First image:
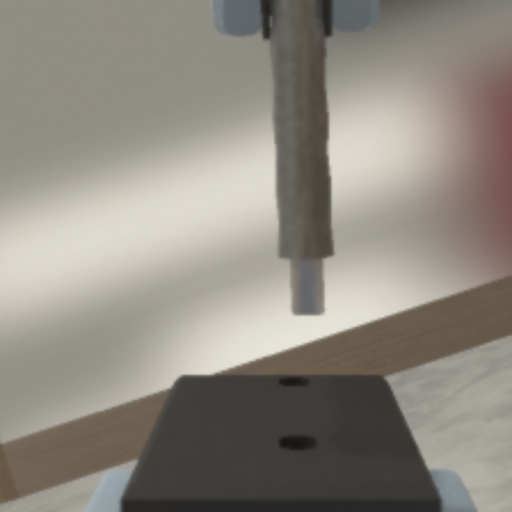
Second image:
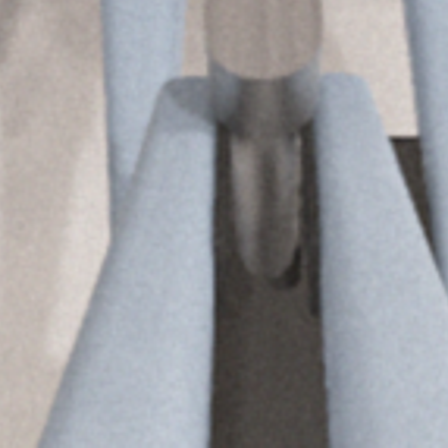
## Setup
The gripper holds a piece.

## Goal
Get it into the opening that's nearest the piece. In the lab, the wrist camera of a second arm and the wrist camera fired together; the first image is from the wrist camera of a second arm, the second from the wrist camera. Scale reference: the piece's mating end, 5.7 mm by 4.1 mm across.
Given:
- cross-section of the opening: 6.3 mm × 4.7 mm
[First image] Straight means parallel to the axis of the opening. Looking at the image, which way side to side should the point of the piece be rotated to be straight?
Left
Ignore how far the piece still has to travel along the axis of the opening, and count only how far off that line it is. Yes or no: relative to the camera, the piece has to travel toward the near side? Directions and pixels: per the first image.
Yes
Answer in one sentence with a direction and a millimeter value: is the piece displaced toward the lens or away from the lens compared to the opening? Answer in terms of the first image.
It is displaced 3.6 mm away from the lens.
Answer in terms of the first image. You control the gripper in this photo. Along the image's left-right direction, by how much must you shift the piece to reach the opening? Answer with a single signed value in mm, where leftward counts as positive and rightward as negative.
+1.3 mm
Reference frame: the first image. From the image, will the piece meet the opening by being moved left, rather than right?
Yes
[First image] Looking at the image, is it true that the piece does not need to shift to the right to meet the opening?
Yes
